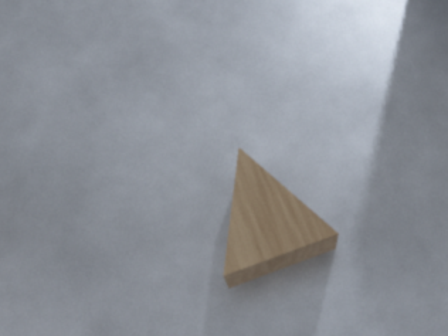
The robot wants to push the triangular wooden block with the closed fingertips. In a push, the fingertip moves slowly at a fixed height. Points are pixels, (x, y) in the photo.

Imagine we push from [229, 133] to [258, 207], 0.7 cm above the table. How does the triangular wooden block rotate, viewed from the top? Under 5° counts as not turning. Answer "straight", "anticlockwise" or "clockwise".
straight

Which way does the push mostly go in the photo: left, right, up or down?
down
